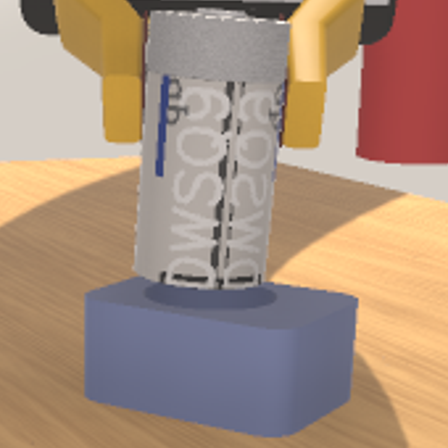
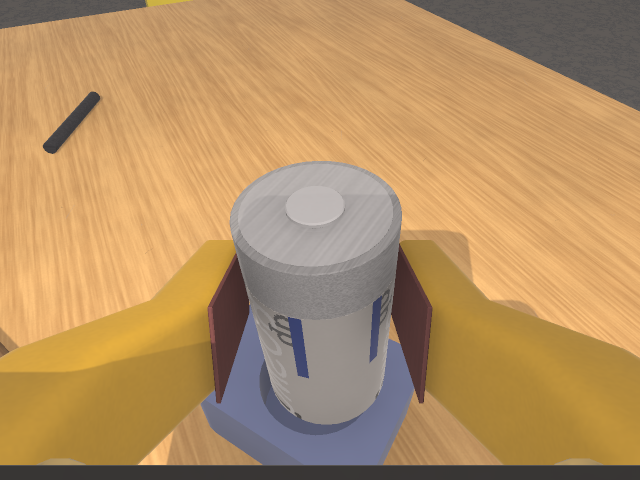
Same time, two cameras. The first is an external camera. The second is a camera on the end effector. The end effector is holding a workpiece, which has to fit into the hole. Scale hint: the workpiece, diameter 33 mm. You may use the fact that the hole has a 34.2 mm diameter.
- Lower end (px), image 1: (199,275)
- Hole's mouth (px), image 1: (210,294)
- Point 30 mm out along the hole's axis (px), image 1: (215,172)
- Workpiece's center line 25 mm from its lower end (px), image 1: (207,173)
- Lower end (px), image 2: (327,368)
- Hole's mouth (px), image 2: (316,376)
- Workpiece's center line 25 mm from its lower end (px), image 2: (323,318)
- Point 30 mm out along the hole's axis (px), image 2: (316,318)
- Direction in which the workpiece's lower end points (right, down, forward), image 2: [0.05, 0.71, 0.70]
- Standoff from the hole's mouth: 5 mm
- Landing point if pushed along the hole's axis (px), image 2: (326,376)
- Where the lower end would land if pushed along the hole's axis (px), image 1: (198,294)
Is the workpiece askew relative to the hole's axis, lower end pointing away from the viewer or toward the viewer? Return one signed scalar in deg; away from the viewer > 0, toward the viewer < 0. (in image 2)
-0.1
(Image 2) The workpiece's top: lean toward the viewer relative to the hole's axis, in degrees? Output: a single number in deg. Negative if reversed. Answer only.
-0.1
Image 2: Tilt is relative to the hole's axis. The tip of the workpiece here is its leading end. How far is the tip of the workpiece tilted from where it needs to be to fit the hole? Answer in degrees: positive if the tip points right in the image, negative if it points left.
+2.8°
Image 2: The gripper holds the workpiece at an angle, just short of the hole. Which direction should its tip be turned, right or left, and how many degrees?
Left, 2.8 degrees
